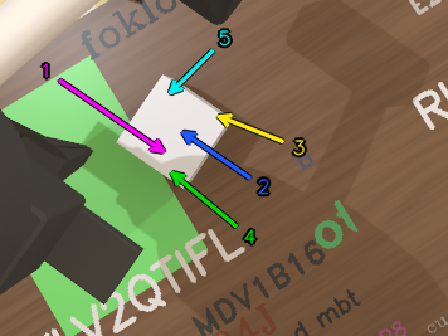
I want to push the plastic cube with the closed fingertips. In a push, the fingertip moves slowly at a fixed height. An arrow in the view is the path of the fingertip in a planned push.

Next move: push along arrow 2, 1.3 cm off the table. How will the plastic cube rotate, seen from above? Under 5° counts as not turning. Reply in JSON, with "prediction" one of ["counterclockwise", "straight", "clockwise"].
{"prediction": "straight"}
